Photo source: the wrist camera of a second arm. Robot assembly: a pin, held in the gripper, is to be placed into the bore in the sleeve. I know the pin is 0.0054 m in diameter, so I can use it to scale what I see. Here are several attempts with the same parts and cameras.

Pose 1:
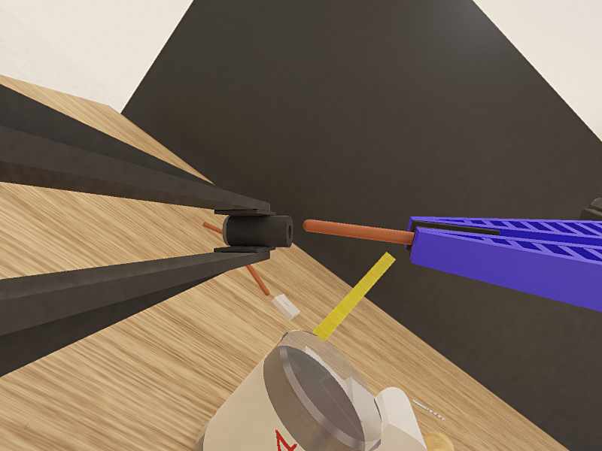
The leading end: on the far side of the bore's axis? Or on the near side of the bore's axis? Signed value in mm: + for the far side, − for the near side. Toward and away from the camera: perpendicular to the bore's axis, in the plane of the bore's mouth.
3
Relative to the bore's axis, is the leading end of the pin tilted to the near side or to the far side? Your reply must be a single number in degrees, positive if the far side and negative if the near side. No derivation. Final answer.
-3
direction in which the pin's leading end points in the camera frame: [-0.98, -0.13, 0.12]

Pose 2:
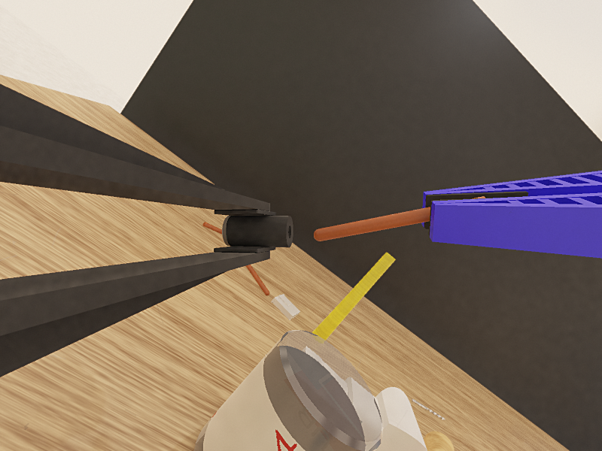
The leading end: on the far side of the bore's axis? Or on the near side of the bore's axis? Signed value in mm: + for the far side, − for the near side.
2
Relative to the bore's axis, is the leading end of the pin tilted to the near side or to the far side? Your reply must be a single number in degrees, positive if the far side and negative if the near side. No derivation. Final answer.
9
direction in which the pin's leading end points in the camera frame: [-0.93, 0.19, 0.31]

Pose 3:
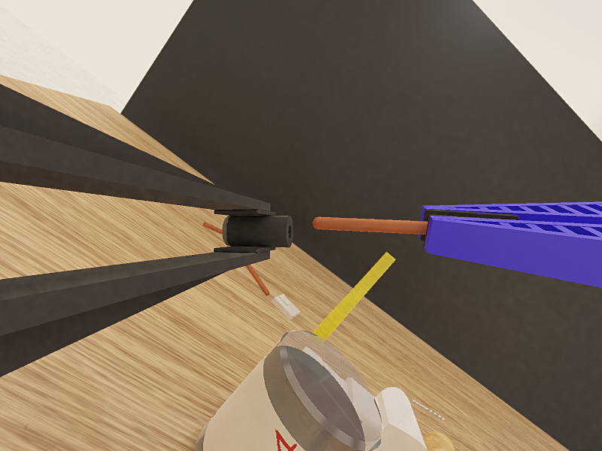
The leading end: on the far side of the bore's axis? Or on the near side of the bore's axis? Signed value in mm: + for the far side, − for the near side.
2
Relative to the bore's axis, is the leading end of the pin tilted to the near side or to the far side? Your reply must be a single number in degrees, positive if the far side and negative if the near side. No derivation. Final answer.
-1
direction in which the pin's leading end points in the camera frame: [-0.99, -0.05, 0.16]

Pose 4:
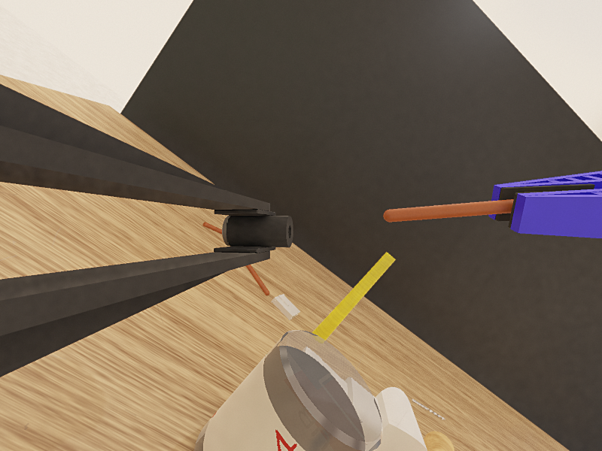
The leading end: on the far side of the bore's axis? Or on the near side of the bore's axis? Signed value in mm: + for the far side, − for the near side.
5
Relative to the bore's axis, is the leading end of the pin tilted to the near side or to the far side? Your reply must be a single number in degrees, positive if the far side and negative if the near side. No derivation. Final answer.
0
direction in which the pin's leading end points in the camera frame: [-0.98, 0.08, 0.19]

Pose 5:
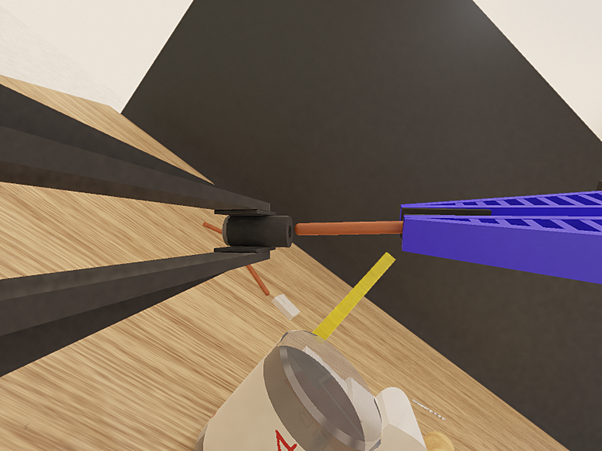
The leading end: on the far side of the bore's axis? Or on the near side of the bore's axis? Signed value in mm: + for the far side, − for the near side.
3
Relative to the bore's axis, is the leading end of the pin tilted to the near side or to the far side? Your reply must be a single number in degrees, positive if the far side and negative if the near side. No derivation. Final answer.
-5
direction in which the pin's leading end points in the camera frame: [-0.99, 0.02, 0.10]

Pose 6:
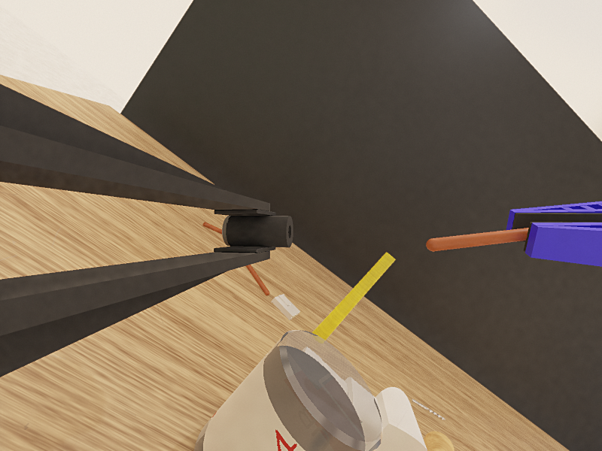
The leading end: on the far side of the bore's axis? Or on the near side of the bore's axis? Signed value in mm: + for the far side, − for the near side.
5
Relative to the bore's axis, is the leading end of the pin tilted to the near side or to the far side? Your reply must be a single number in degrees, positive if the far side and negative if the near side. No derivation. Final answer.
-19
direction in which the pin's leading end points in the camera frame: [-0.98, 0.10, -0.15]

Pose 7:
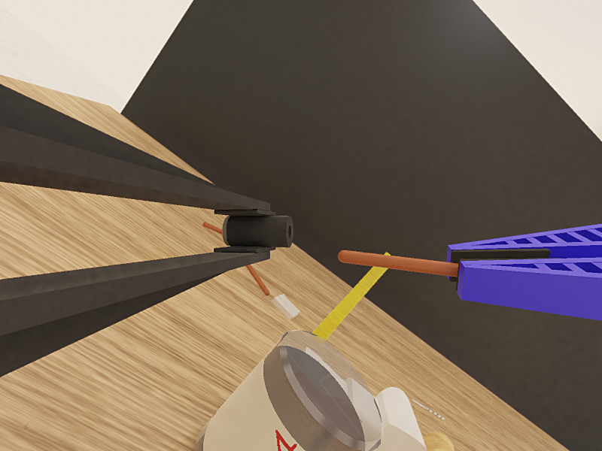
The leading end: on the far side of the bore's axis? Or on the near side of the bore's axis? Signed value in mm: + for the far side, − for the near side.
4
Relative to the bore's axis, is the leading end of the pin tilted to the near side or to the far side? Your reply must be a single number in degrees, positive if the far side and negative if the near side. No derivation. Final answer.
1
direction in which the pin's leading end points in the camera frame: [-0.97, -0.10, 0.21]

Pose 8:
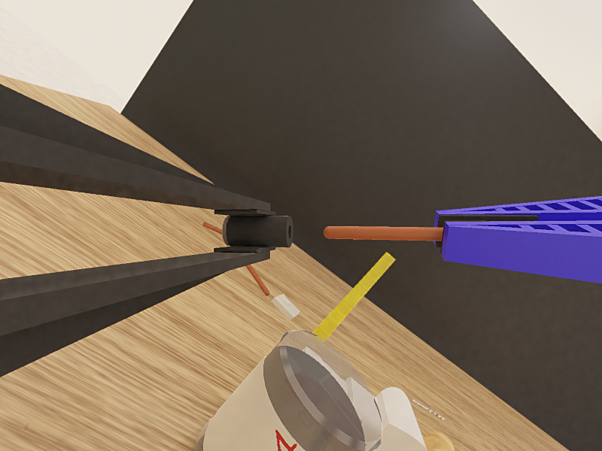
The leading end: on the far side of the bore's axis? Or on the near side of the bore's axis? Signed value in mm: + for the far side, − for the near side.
0
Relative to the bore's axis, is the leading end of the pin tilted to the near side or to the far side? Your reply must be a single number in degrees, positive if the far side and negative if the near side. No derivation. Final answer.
0
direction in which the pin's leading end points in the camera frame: [-0.98, -0.01, 0.18]
